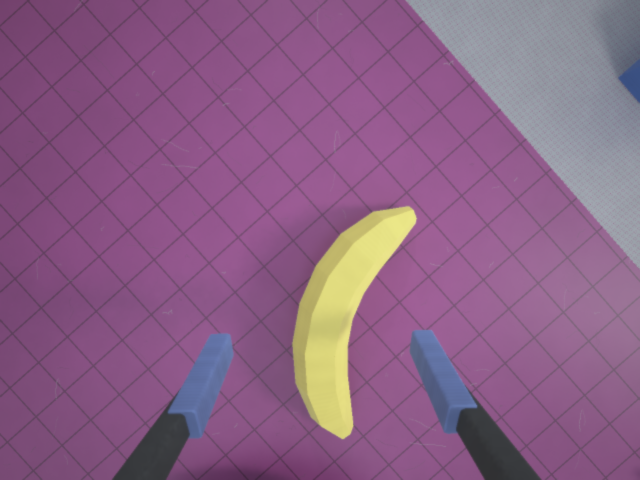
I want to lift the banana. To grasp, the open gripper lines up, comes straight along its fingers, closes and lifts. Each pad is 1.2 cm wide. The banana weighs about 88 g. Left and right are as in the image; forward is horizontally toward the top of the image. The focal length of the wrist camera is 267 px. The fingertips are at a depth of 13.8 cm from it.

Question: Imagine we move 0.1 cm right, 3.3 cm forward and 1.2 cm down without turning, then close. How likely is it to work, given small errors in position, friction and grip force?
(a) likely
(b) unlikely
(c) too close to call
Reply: b
